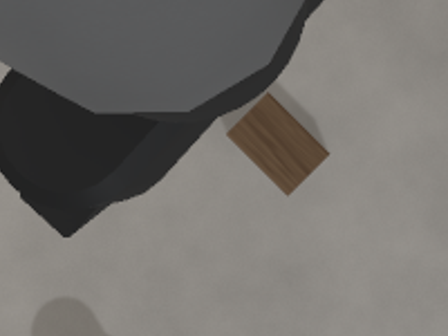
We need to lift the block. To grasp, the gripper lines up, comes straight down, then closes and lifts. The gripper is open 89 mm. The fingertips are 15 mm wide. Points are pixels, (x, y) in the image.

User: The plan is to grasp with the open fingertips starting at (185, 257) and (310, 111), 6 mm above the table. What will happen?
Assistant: It's held firmly, and lifts cleanly.
